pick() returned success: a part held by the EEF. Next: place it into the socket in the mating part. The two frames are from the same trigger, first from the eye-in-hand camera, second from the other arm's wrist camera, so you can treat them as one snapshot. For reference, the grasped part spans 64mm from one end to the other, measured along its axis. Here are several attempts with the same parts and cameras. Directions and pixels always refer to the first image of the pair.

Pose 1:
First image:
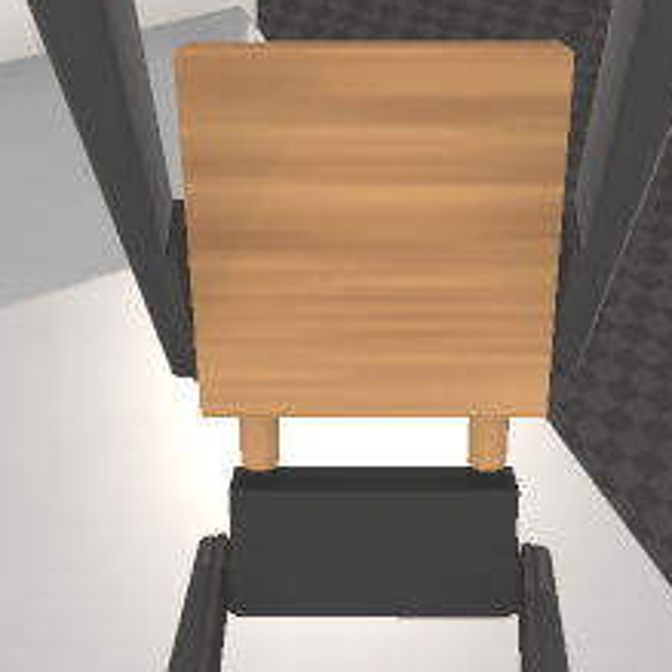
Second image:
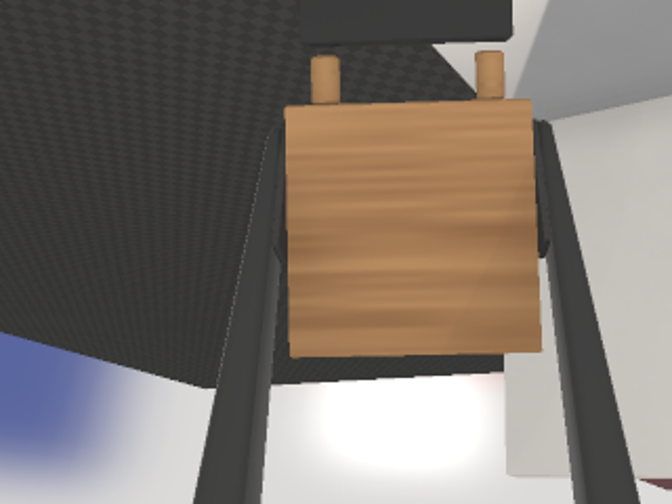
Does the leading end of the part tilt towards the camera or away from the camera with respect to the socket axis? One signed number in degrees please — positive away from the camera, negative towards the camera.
0
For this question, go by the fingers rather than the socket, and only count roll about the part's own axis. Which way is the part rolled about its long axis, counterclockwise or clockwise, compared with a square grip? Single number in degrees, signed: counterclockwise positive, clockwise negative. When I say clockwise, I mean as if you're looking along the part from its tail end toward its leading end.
0
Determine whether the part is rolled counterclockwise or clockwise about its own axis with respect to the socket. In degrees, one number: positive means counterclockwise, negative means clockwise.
0
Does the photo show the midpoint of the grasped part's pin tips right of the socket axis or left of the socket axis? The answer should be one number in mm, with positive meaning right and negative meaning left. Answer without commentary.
0
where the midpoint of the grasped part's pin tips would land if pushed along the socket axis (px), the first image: (373, 478)
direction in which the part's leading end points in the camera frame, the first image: [0.00, 0.89, 0.45]
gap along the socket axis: 2 mm

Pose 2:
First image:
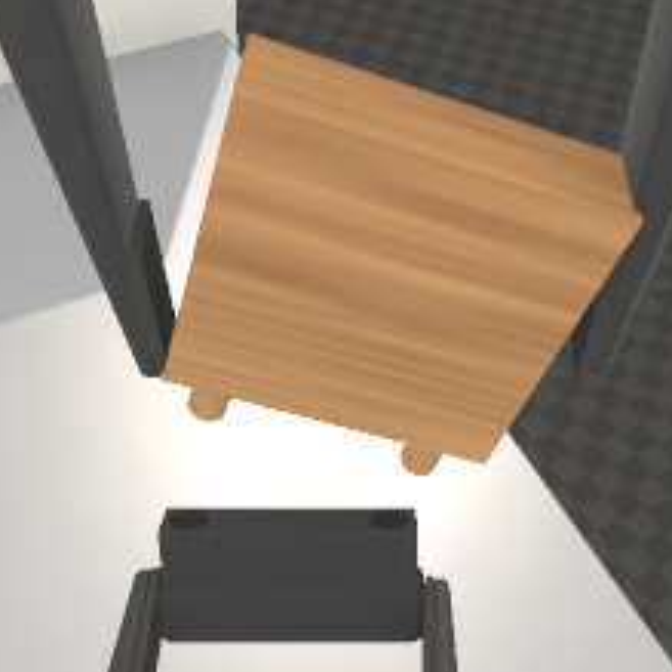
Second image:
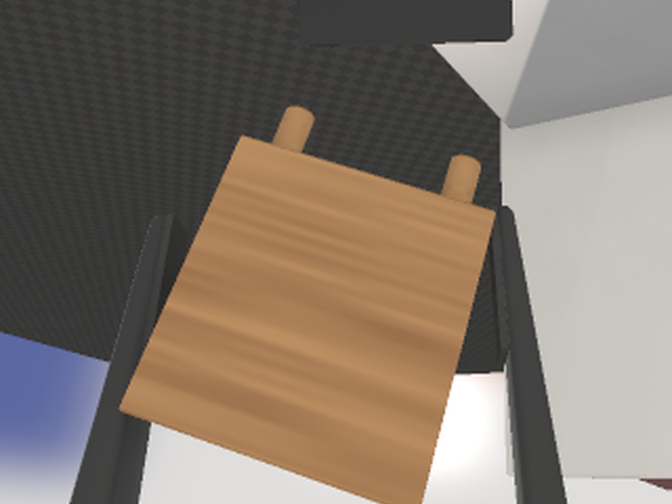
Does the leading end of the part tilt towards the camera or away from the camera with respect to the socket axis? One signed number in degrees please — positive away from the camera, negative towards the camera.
27
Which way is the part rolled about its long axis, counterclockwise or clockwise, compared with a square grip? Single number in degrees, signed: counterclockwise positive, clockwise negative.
-4
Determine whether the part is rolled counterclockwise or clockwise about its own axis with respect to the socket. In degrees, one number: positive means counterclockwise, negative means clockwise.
0
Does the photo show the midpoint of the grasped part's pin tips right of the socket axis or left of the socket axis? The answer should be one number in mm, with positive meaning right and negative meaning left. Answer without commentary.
5
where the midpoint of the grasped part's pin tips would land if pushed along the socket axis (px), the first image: (316, 541)
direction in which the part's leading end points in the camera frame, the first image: [-0.30, 0.58, 0.76]
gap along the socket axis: 20 mm

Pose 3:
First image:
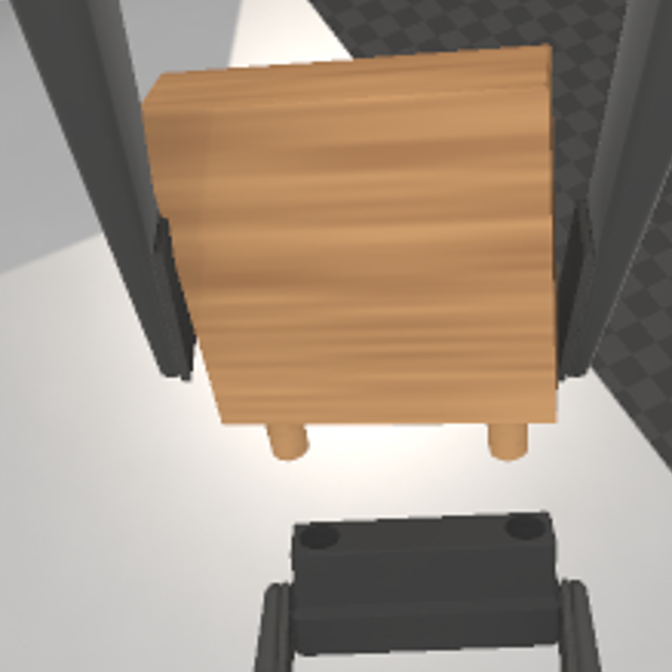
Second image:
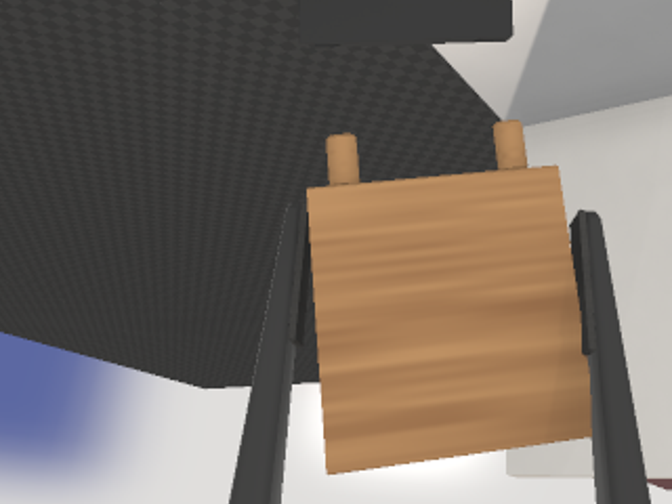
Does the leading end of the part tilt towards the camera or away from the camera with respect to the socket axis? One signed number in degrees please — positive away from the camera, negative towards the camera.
9
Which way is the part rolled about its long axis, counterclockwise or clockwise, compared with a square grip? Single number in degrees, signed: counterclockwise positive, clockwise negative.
-8
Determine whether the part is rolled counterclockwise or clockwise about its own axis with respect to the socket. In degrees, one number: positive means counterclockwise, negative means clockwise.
-9
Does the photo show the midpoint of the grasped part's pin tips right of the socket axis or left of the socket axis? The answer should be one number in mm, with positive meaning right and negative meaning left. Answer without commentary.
-4
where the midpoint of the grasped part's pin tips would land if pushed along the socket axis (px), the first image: (402, 543)
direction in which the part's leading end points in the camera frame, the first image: [0.13, 0.73, 0.67]
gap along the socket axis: 19 mm

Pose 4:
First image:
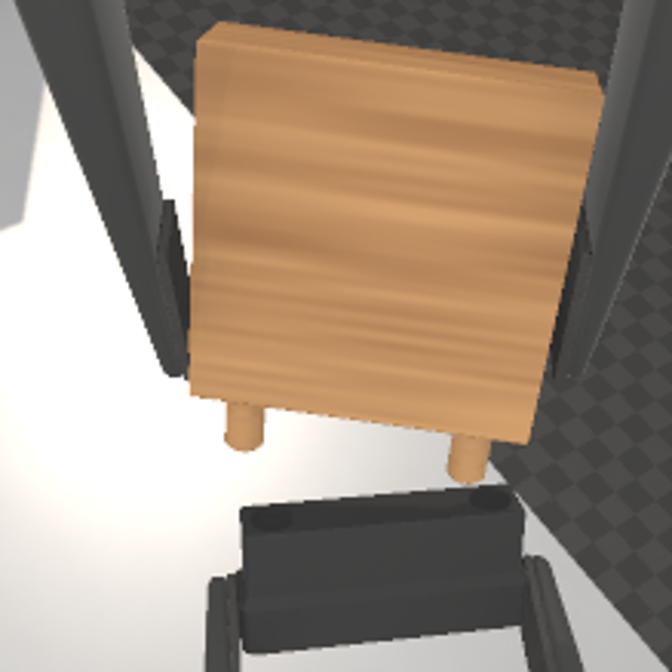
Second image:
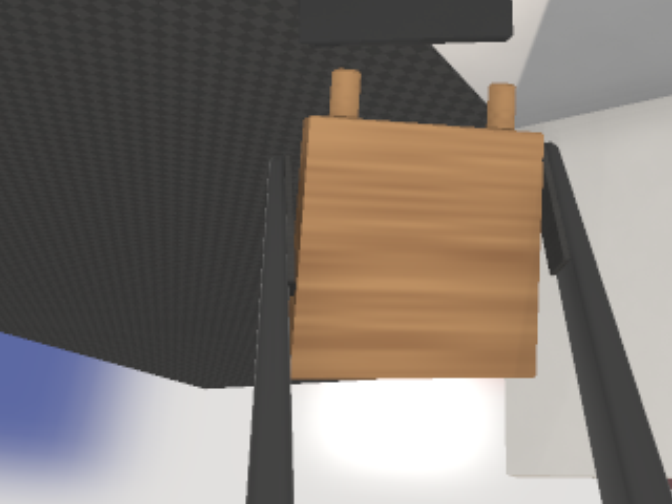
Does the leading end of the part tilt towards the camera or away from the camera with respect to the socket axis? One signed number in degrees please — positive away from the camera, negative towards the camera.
3
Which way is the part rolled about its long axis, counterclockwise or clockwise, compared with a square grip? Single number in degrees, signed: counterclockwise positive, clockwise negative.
-5
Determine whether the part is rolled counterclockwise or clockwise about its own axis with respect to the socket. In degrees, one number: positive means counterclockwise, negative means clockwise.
-16
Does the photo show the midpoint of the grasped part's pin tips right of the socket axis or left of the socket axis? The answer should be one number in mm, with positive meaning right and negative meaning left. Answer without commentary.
-5
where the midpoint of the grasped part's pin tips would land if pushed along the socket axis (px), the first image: (354, 499)
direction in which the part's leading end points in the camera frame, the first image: [-0.11, 0.83, 0.54]
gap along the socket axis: 8 mm

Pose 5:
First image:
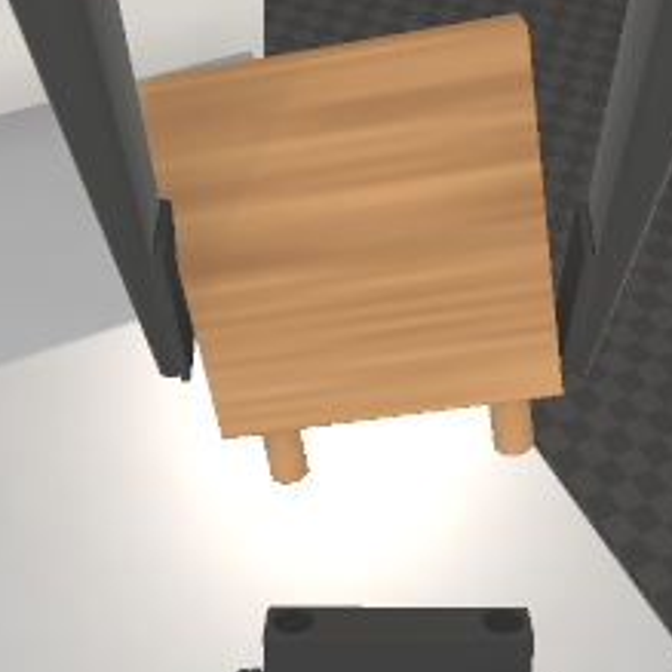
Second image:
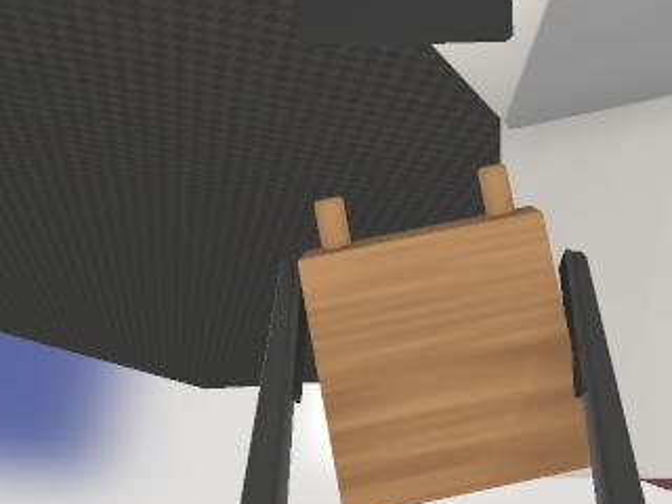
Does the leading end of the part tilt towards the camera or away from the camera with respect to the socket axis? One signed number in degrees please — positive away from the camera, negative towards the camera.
1
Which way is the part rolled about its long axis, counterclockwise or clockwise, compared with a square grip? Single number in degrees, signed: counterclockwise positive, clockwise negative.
-3
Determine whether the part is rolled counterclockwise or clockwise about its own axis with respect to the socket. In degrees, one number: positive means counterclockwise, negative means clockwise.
-3
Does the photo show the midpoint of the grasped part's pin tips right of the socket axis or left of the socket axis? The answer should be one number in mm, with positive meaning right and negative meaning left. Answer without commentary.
0
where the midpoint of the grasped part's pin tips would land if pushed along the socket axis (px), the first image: (399, 621)
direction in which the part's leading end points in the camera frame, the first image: [0.17, 0.88, 0.45]
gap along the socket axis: 31 mm
